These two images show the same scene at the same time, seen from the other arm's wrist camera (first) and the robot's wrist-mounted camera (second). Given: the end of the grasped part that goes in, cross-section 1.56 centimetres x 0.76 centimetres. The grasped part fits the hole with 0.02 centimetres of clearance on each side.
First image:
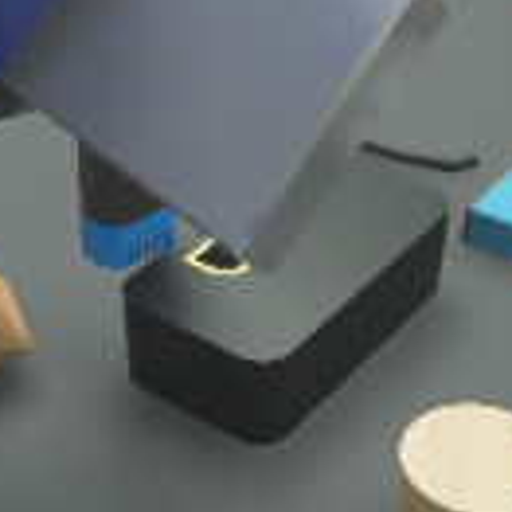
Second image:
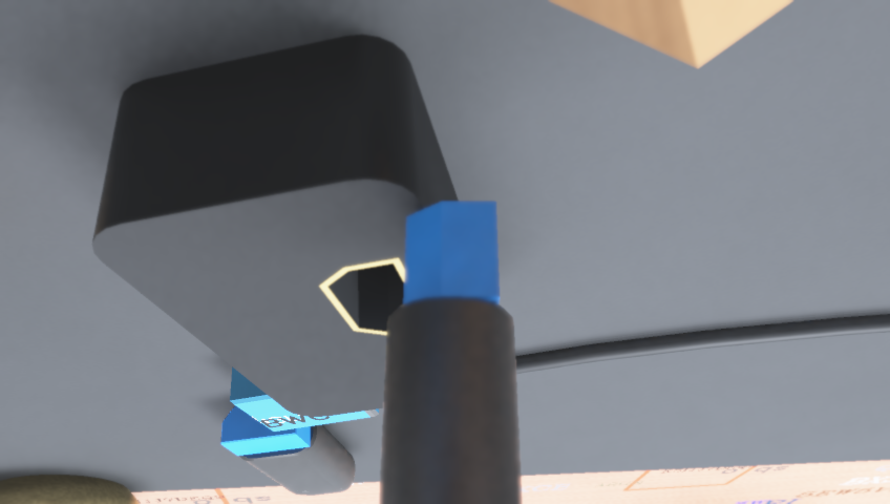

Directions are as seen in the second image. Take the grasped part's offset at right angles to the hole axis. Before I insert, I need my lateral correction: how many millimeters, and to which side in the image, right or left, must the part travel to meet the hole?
7.7 mm, left
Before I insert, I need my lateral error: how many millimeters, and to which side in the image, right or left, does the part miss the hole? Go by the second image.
7.7 mm, right
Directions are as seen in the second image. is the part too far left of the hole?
no
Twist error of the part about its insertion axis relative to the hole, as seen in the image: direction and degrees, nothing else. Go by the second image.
clockwise 11.4°
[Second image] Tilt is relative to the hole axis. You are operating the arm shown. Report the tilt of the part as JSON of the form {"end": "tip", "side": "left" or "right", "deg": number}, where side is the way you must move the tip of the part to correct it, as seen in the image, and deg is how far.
{"end": "tip", "side": "left", "deg": 4.6}
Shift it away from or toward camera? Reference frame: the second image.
Away
